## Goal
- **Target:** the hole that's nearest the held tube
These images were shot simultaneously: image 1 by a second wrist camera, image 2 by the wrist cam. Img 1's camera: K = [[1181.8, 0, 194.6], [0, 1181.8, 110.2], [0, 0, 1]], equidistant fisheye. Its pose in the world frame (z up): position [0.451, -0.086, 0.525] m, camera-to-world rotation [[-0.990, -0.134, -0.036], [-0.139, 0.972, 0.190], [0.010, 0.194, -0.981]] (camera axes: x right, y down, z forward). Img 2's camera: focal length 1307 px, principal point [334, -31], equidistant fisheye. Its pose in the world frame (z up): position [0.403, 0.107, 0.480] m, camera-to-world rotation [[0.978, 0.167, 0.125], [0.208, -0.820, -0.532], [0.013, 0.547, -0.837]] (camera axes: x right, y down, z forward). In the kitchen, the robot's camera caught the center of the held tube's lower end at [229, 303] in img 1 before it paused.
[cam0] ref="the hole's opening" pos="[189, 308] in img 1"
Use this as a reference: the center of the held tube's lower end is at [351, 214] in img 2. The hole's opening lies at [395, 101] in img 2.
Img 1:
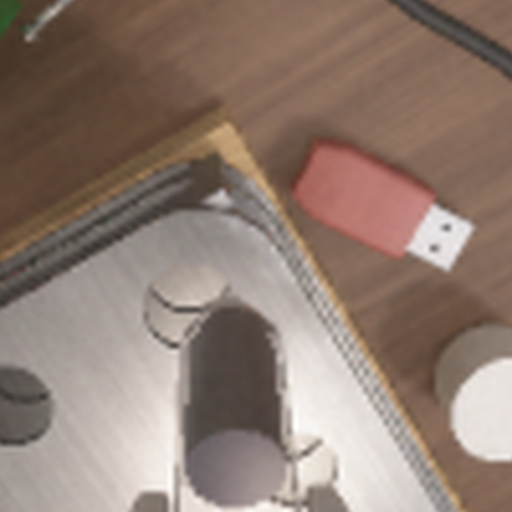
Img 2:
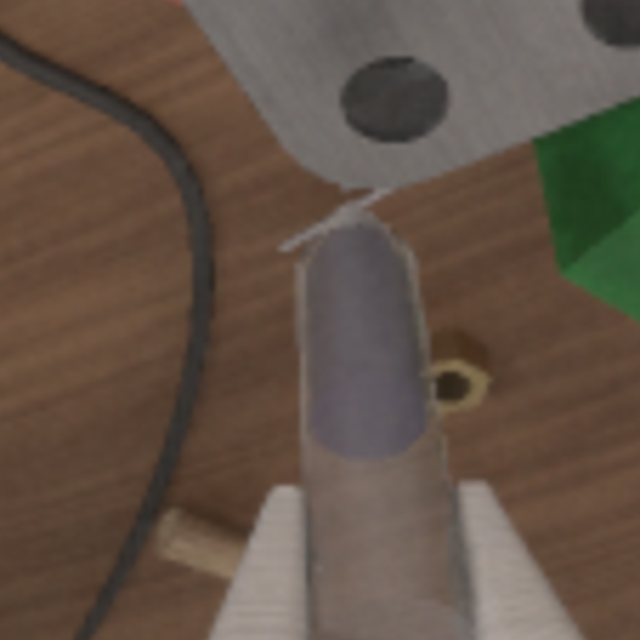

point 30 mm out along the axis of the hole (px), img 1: [190, 376]
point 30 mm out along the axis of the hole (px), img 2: [406, 243]
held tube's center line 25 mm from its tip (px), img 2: [361, 322]
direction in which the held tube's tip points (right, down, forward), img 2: [-0.04, -0.39, 0.92]
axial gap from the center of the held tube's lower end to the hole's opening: 17 mm
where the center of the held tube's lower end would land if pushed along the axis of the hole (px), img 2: [348, 136]
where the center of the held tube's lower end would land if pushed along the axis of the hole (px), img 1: [226, 269]
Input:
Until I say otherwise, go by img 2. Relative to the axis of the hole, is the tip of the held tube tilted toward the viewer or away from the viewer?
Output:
away
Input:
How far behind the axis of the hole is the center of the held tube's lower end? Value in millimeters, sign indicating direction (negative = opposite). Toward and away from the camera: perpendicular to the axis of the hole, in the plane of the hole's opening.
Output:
6
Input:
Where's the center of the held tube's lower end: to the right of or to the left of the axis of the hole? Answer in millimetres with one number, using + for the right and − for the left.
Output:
-7
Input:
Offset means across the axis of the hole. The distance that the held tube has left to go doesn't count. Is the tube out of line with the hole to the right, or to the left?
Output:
left
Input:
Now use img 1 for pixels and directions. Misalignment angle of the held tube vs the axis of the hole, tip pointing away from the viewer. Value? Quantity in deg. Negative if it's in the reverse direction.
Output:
-10.4
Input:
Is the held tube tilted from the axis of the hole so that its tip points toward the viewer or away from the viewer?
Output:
toward
